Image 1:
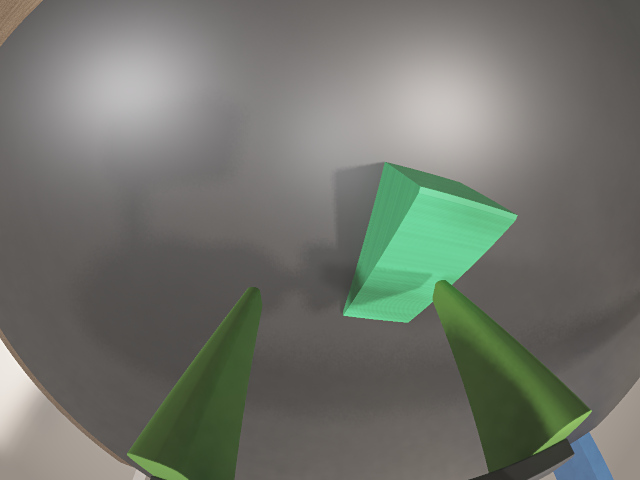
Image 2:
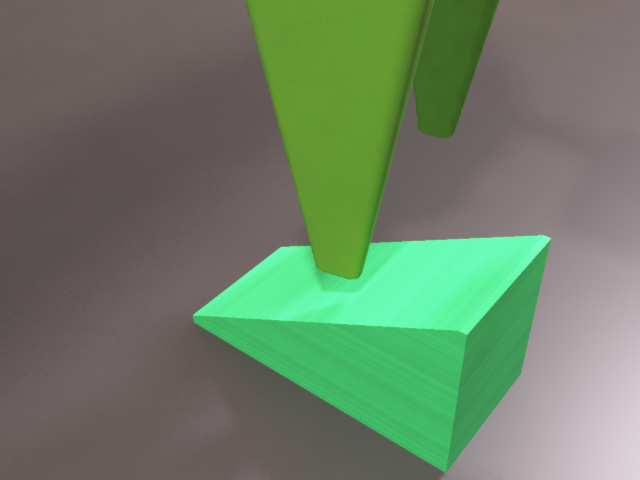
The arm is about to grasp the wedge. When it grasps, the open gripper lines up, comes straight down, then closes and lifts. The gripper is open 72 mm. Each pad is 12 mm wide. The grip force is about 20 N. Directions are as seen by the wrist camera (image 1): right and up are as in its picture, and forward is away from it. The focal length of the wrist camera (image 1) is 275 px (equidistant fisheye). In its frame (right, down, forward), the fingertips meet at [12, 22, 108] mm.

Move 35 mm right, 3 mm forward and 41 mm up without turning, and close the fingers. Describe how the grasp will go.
It's held firmly, and lifts cleanly.
